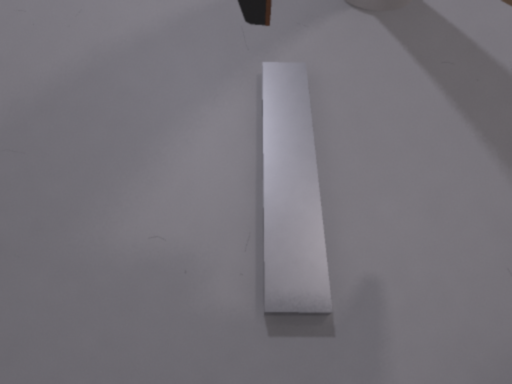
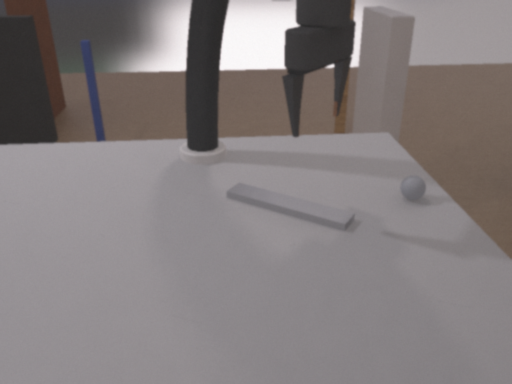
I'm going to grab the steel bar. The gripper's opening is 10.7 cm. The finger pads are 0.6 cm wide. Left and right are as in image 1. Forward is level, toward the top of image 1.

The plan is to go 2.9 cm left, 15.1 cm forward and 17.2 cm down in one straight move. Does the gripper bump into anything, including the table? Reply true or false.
true
